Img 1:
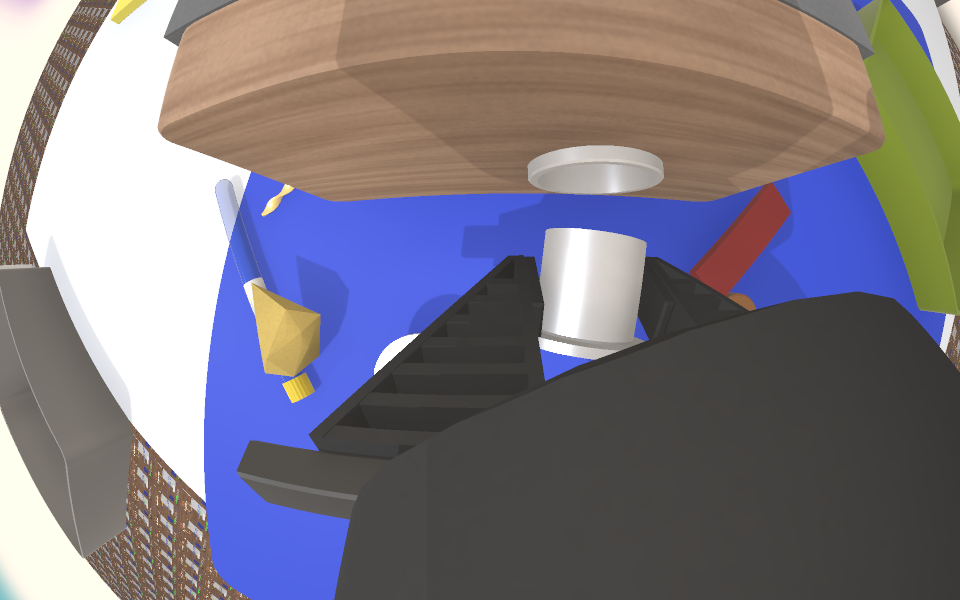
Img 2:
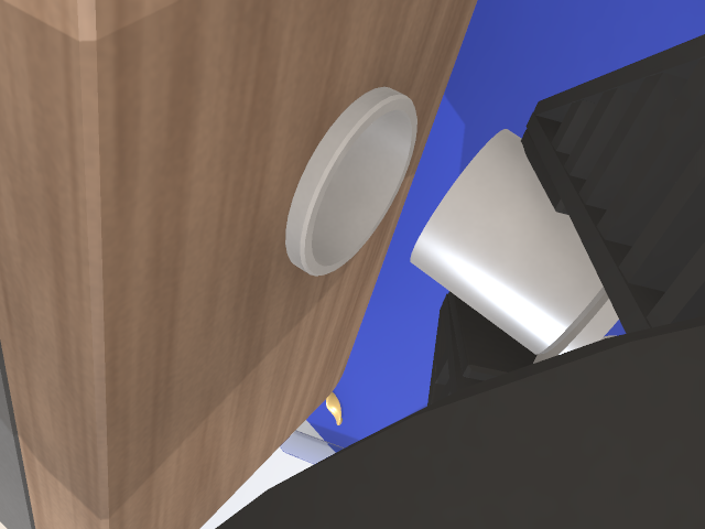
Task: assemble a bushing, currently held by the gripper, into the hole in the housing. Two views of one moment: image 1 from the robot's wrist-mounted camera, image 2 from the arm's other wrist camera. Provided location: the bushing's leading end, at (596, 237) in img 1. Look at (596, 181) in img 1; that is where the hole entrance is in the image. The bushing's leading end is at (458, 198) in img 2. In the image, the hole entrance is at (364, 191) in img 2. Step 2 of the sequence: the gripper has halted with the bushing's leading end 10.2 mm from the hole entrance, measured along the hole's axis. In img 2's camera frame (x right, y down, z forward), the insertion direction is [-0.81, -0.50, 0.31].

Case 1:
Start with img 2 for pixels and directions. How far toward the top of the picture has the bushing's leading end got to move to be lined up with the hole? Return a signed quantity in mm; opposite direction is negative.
-5.1
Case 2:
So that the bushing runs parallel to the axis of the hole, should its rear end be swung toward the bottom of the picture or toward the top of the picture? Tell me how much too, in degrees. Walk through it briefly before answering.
Leading end at (458, 198)
20 mm back along its center line: (587, 287)
If it were straight, that would be at (598, 272)
The difference has a component of 18.3 px toward the bottom of the picture
At about 8.09 px/mm, that's 18.3 / 8.09 = 2.3 mm
Its rear end leans asin(2.3 / 20) = 7° that way, so its leading end points toward the top of the picture
Answer: up, 7°
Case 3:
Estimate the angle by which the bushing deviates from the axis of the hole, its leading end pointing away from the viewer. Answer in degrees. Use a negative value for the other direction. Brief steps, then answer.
If it were straight, the bushing would be seen about 78° from end-on
It's seen about 82° from end-on
Its rear end leans 82 - 78 = 4° away from the viewer, so its leading end points toward the viewer
Answer: -4
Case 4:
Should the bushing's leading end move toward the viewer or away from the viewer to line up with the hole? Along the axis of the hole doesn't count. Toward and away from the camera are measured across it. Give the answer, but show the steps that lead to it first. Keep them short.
Img 2: leading end at (458, 198), hole at (364, 191)
Img 1: leading end at (596, 237), hole at (596, 181)
Let g be the gap along the axis, d the offset away from img 2's camera, and s the offset downward in img 2
s ≈ -5.1 mm
In img 2 it looks 11.6 mm out along the axis: 0.94 g + 0.35 d + 0.01 s = 11.6
In img 1 it looks -0.5 mm across the axis (right is positive): -0.7 d - 0.71 s = -0.5
Solving: g = 10.2 mm, d = 5.9 mm
Answer: toward
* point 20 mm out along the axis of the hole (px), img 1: (598, 285)
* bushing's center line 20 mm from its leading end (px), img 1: (583, 331)
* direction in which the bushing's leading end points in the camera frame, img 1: [0.12, -0.99, -0.09]
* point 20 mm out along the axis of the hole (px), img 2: (499, 266)
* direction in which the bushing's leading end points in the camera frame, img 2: [-0.78, -0.59, 0.22]
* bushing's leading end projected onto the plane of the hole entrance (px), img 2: (395, 165)
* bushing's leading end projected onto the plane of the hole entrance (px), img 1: (594, 189)
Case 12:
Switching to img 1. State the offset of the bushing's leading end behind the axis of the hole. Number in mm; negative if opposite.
7.8
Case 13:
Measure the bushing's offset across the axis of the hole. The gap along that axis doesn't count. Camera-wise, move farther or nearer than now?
Nearer
